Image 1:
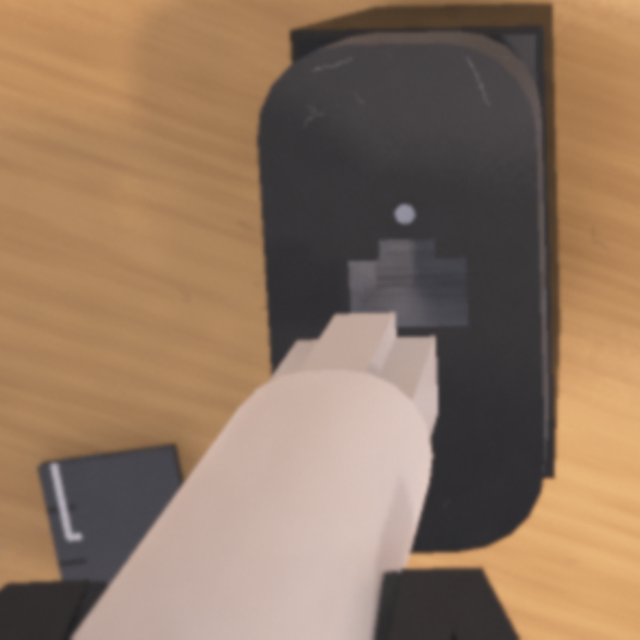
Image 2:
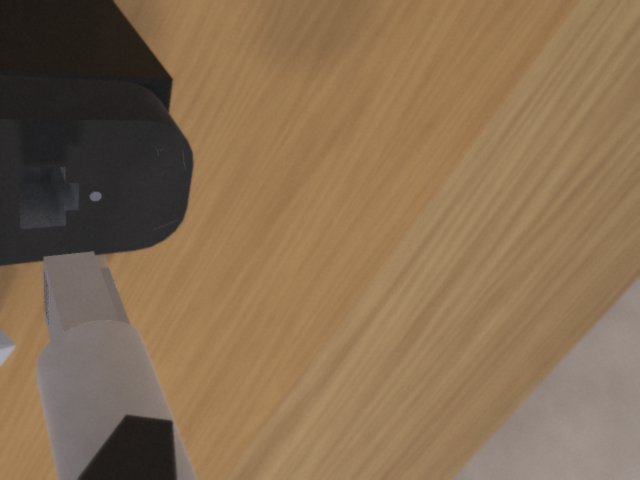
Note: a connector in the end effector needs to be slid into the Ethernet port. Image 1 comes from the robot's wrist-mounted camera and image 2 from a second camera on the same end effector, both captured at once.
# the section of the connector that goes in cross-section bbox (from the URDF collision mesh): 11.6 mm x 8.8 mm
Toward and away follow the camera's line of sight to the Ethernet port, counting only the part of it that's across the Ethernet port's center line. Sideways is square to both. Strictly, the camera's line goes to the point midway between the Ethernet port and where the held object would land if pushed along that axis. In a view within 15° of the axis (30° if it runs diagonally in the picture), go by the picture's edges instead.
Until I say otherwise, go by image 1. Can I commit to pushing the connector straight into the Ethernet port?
Yes. It's lined up and straight, so slide it straight in.

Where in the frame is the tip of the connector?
(368, 374)

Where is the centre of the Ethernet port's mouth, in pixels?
(408, 293)

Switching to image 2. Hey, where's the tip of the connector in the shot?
(68, 283)

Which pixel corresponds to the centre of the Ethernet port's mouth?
(42, 198)

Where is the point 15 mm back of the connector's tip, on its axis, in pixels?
(90, 358)

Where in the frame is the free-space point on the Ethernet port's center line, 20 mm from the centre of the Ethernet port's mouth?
(64, 271)

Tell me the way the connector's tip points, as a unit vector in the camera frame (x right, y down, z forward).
[-0.48, -0.60, 0.64]

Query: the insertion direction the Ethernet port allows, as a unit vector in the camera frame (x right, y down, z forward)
[-0.48, -0.60, 0.64]

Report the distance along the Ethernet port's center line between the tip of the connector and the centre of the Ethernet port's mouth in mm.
23.0 mm

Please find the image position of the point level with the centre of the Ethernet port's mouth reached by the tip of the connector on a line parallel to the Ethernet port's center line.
(42, 198)

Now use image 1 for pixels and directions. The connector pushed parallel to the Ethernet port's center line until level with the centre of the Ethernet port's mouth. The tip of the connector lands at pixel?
(408, 293)
